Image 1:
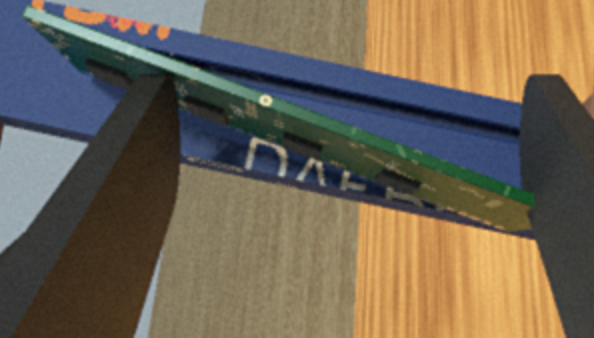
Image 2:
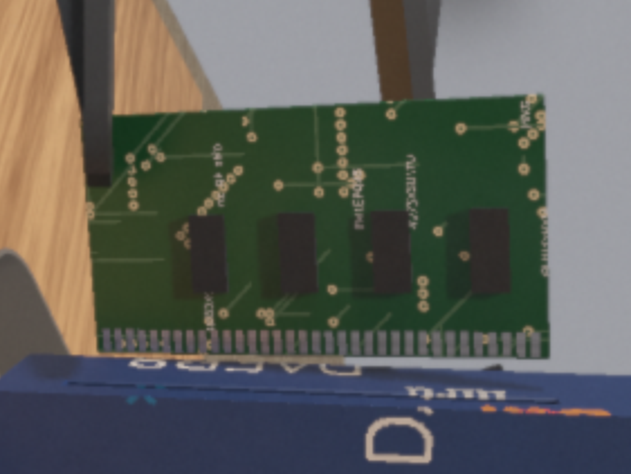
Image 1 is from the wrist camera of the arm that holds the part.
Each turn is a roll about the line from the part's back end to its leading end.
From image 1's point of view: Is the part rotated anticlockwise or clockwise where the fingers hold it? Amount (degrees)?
20.2° clockwise
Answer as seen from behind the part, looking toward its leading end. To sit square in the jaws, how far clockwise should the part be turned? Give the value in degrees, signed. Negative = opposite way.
-20.2
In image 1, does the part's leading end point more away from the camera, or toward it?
Away
